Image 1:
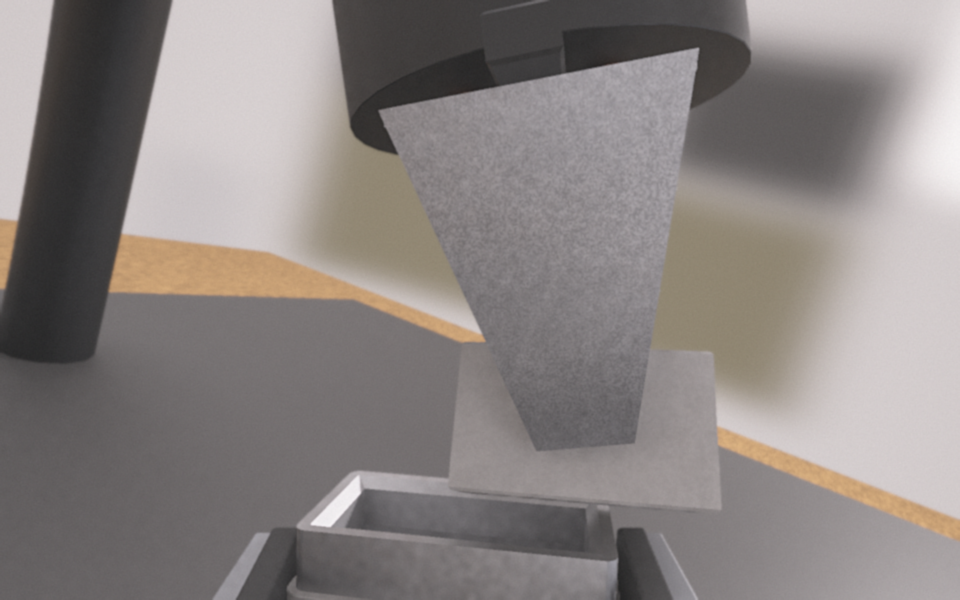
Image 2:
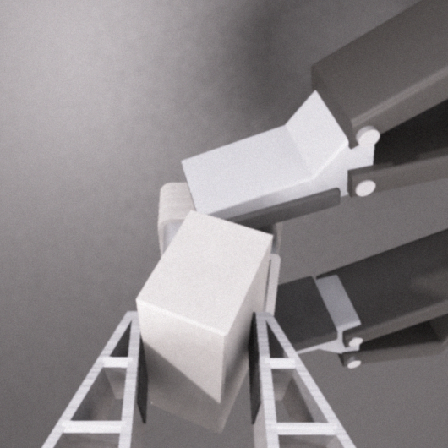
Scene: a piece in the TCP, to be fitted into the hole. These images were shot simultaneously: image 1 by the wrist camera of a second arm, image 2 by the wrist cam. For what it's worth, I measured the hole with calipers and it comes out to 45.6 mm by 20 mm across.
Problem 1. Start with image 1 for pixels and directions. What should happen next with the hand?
Tilt the piece's back end 23° towards the camera, pivoting on its leading end. Shift the piece 20.7 mm left and 2.9 mm away from the camera. Then slide it straight in.

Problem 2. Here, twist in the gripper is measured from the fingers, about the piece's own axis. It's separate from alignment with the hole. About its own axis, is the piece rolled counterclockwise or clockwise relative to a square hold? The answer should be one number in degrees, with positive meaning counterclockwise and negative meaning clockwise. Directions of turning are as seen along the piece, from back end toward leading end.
0
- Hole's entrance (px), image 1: (464, 508)
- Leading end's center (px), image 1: (578, 502)
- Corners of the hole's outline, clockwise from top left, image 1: (364, 478), (586, 498), (590, 547), (325, 520)
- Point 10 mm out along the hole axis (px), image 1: (465, 456)
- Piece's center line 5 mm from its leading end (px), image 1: (579, 473)
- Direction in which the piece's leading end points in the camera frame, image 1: [-0.08, 0.94, -0.33]
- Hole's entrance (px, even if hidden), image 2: (220, 318)
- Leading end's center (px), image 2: (228, 283)
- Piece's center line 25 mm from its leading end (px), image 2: (185, 370)
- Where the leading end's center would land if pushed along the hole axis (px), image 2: (227, 270)
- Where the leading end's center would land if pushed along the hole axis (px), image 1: (577, 523)
